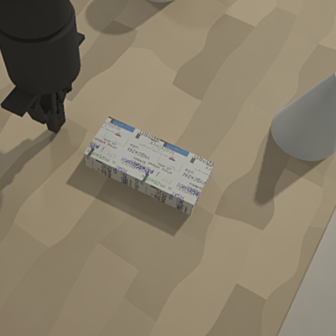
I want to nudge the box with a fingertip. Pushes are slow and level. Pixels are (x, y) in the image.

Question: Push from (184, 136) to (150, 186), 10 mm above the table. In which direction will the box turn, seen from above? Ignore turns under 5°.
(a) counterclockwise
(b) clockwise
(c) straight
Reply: b
